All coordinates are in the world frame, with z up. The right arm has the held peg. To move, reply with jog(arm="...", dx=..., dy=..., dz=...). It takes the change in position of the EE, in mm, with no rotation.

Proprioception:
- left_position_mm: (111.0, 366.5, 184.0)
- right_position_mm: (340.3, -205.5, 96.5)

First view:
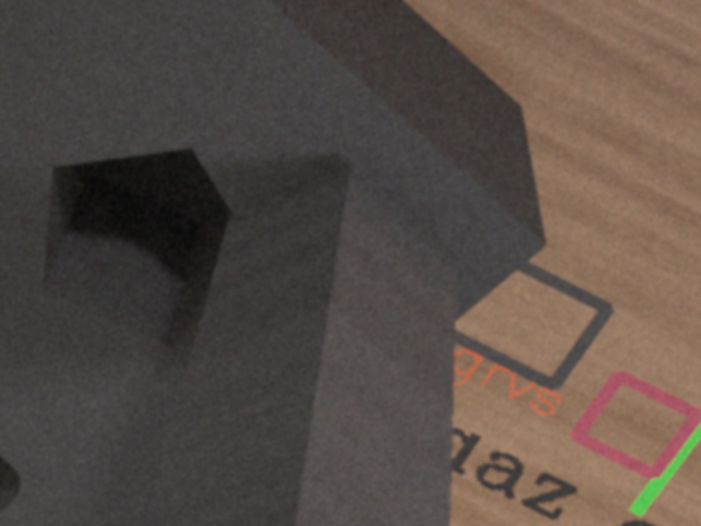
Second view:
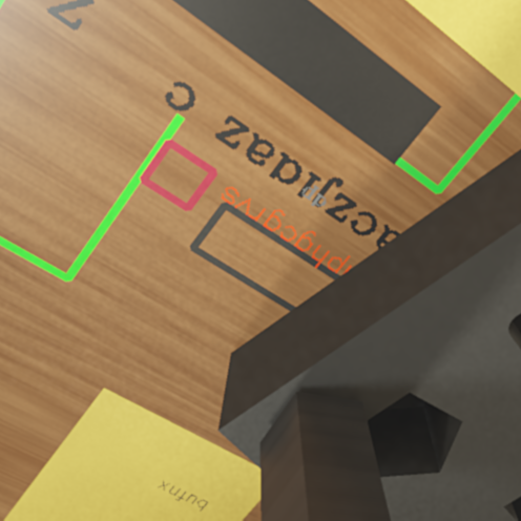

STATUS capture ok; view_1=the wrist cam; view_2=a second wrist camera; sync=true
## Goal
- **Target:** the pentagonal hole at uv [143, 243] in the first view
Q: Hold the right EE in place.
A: jog(arm="right", dx=0.0, dy=0.0, dz=0.0)
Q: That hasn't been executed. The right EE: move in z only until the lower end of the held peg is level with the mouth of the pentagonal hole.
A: jog(arm="right", dx=0.0, dy=0.0, dz=-0.8)
